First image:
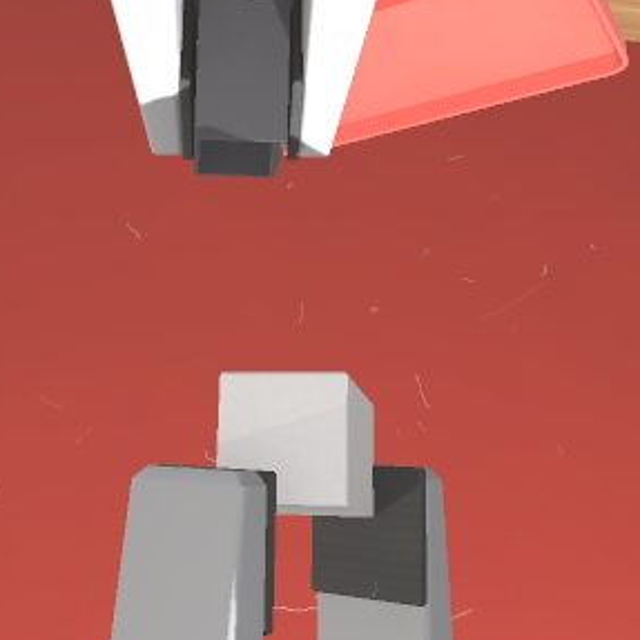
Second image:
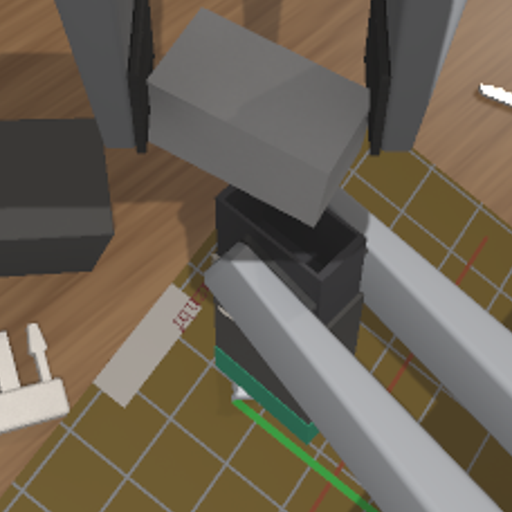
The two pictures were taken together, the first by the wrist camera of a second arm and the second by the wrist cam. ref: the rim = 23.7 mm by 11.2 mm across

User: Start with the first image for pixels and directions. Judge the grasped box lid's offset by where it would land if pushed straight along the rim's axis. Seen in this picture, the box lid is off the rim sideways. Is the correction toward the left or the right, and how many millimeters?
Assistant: Toward the left, 9.1 mm

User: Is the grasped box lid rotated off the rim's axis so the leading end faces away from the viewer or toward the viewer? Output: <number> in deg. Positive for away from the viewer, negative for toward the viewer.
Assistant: 6

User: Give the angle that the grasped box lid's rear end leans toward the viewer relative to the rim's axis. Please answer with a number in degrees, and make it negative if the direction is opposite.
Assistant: 6

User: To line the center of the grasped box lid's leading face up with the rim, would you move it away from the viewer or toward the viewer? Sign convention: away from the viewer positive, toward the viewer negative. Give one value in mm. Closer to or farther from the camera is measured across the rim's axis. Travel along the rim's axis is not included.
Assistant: -0.6

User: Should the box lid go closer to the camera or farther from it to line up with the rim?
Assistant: Closer

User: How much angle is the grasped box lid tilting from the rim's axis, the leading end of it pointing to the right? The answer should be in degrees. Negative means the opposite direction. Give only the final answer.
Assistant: 0

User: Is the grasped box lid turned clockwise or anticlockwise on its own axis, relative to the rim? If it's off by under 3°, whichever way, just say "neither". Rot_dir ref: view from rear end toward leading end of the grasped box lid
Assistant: Anticlockwise

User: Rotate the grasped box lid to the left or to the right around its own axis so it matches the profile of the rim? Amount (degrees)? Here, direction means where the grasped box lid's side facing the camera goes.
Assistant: Right, 15°

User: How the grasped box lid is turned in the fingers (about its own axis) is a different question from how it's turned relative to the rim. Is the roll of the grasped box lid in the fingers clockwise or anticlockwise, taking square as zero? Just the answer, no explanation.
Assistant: Clockwise
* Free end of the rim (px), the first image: (237, 158)
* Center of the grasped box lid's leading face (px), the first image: (302, 388)
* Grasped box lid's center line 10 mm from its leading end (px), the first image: (300, 471)
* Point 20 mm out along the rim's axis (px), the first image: (231, 313)
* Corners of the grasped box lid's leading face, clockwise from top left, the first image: (220, 371), (347, 371), (373, 403), (265, 402)
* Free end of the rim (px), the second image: (290, 217)
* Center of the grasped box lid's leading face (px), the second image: (252, 145)
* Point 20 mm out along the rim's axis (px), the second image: (293, 145)
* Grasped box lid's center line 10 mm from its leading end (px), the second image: (259, 106)
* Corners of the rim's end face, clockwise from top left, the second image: (214, 197), (260, 157), (367, 237), (321, 281)
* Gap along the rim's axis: 29.0 mm
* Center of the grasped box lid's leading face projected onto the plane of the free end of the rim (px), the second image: (252, 251)
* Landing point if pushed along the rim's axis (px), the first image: (306, 161)

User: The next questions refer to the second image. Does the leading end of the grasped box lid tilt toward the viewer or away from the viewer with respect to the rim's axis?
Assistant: Away

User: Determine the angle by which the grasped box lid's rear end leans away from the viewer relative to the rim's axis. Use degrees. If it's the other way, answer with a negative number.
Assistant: -4
